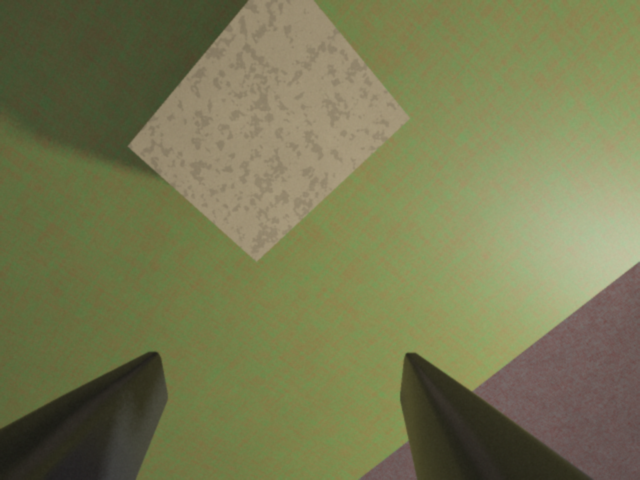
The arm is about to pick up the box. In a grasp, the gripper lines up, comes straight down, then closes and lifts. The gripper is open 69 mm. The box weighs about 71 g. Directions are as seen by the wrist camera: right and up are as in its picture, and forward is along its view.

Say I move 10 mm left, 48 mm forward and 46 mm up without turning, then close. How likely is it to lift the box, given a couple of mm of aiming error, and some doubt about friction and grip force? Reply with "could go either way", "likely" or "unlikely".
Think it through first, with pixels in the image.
Open fingertips: (191, 224) and (352, 224)
Their height above the table: 44 mm
Way in: clear.
The fingers overlap it by 22 mm from their tips.
They meet a corner or a slope.
That's too steep for friction to hold.
Answer: unlikely

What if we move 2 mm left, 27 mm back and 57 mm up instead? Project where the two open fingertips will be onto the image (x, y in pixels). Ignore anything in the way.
(99, 158) and (419, 160)

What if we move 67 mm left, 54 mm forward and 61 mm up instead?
(67, 192) and (223, 193)

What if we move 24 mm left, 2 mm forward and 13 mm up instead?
(85, 327) and (318, 328)

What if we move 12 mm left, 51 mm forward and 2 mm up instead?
(187, 325) and (346, 326)

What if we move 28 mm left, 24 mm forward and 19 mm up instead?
(116, 298) and (308, 298)

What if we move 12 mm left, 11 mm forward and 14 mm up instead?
(140, 320) and (355, 321)
